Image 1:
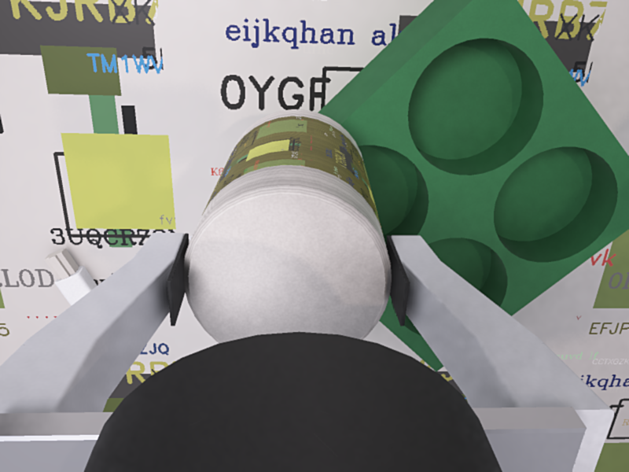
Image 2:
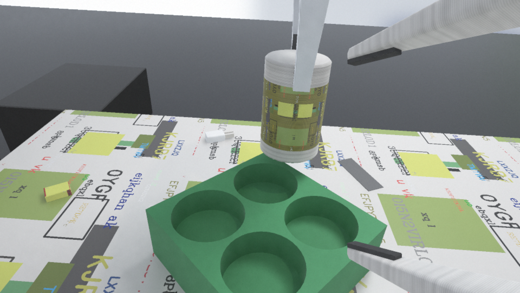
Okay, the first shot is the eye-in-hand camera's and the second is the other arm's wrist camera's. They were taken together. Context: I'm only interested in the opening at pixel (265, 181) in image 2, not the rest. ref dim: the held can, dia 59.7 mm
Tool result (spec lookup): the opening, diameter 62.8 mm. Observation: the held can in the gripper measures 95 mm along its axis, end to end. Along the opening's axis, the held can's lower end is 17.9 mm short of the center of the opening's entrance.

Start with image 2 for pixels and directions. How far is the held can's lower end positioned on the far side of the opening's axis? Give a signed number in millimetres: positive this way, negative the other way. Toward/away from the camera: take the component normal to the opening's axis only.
+35.5
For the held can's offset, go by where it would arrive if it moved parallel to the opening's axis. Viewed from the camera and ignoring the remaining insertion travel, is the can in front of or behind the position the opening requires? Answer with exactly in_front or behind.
behind
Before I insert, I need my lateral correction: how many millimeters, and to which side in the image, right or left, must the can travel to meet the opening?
19.9 mm, left
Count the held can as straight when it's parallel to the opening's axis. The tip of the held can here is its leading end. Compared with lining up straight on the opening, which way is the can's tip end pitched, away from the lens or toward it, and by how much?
Toward the lens, 3°
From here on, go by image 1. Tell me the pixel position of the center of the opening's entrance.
x=365, y=207
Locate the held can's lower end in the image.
x=296, y=176
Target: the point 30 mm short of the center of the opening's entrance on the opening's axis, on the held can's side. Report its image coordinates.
x=374, y=233
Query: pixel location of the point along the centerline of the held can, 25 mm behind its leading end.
x=295, y=197
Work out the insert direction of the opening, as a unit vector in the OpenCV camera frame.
[-0.06, -0.43, 0.90]
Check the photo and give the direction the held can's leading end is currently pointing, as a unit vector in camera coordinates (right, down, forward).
[-0.01, -0.43, 0.90]
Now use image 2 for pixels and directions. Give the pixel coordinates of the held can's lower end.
x=288, y=148
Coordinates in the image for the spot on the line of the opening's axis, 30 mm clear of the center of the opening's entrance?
x=267, y=156
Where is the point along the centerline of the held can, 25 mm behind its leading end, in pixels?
x=290, y=127
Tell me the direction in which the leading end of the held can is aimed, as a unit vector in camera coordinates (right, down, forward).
[-0.05, 0.87, 0.49]
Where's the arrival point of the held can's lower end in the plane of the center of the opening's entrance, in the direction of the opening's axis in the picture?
x=287, y=163
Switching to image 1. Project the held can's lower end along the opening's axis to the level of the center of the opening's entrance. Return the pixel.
x=296, y=163
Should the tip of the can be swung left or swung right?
It should be swung left.
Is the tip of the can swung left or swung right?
It's swung right.
